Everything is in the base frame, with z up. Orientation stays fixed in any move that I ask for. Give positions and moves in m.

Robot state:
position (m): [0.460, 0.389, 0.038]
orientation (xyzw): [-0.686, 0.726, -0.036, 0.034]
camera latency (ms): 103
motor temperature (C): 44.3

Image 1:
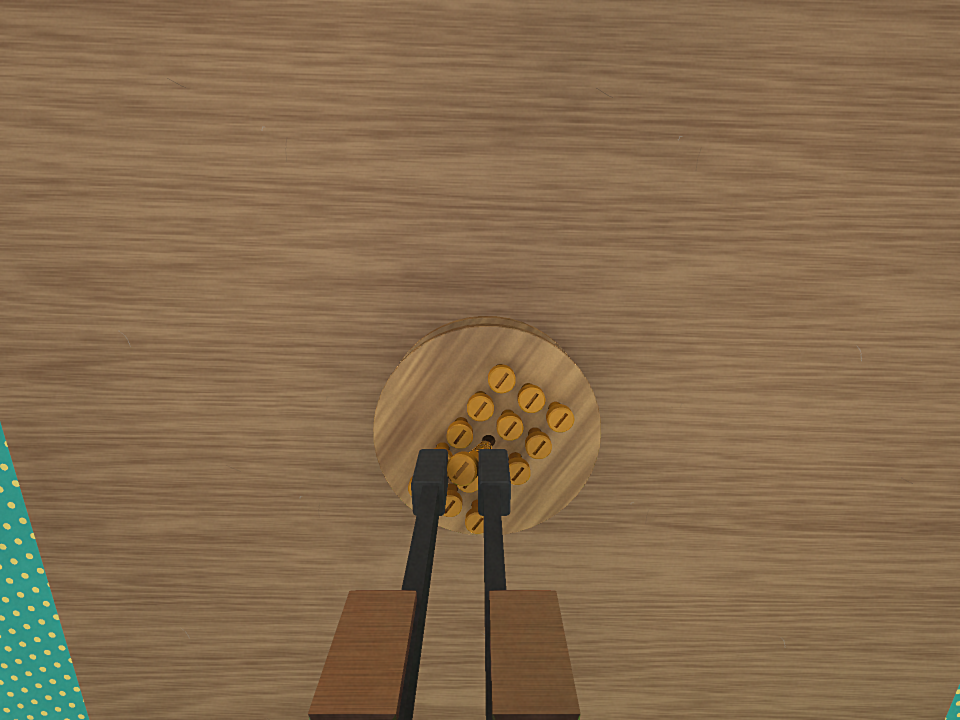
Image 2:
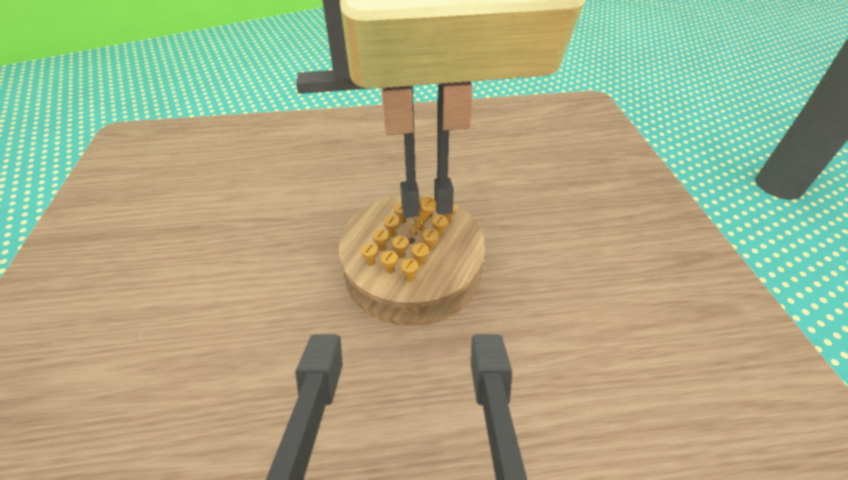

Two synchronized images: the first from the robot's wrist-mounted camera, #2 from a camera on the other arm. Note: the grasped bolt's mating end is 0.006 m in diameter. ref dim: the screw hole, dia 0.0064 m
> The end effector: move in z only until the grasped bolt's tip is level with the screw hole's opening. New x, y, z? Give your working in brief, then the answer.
Now at [0.460, 0.389, 0.038]
Move by [0.000, 0.000, -0.011]
x: 0.460 + 0.000 = 0.460
y: 0.389 + 0.000 = 0.389
z: 0.038 - 0.011 = 0.027
Answer: [0.460, 0.389, 0.027]
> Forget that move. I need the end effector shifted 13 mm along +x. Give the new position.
[0.473, 0.389, 0.038]
